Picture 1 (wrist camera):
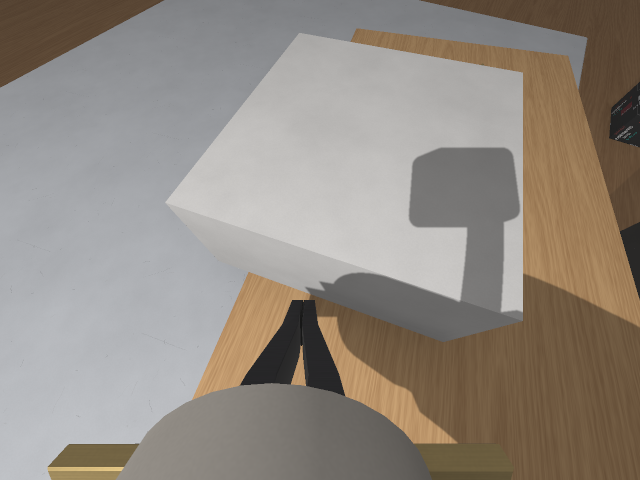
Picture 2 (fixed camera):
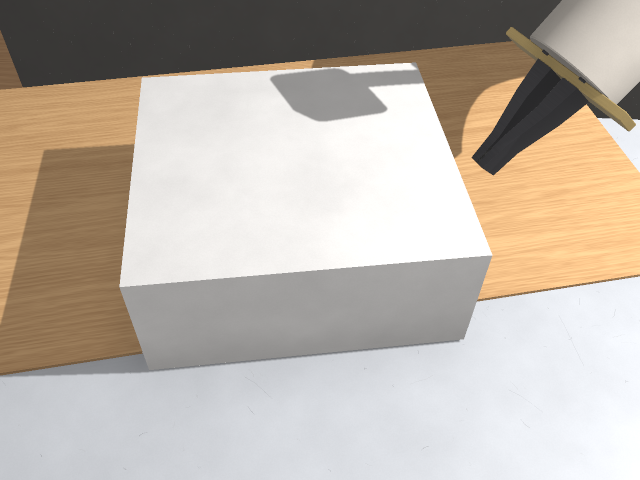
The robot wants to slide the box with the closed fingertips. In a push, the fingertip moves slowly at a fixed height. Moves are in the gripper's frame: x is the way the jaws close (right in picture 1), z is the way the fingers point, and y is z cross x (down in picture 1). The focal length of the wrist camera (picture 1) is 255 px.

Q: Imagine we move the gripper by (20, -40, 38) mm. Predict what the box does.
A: It slides along with almost no turn.

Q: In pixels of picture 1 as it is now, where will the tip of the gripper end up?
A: (337, 226)

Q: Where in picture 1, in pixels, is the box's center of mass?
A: (363, 171)

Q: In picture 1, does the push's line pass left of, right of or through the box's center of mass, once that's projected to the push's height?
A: Through it

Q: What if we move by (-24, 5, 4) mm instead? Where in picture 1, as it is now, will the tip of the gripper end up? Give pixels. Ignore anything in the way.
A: (262, 319)

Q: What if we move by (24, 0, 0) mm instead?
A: (348, 314)

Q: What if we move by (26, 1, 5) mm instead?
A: (351, 311)

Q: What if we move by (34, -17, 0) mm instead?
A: (368, 285)
